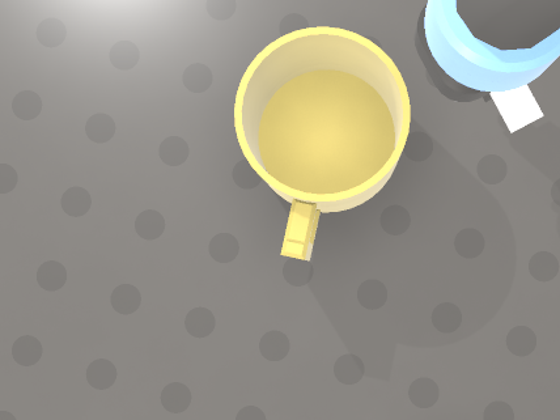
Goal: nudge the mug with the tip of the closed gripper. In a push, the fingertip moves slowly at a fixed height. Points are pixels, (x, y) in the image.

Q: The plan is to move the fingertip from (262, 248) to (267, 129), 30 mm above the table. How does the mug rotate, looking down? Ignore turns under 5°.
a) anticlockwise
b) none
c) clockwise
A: c
